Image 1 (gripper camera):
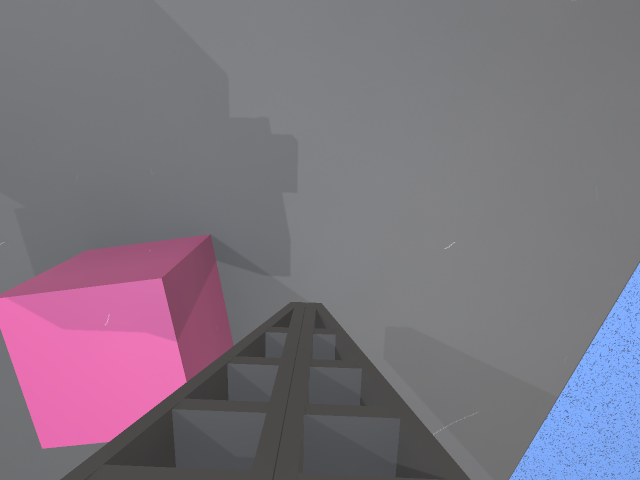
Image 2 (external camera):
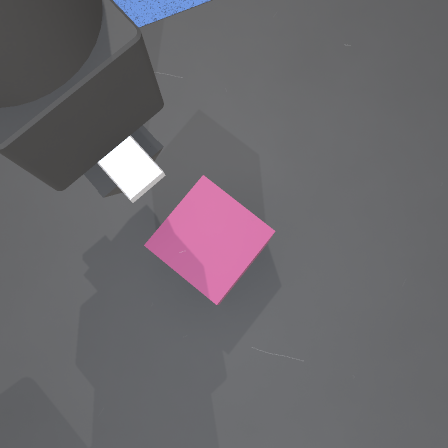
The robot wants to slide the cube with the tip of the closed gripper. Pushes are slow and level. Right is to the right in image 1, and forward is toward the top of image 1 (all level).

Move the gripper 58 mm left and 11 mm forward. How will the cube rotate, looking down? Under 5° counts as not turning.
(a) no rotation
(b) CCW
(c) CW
b

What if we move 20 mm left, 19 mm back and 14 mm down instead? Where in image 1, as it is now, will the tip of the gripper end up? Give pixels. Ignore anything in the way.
(254, 353)

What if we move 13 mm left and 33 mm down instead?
(276, 285)

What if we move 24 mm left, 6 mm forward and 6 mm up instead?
(224, 311)

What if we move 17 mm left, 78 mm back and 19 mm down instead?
(268, 479)
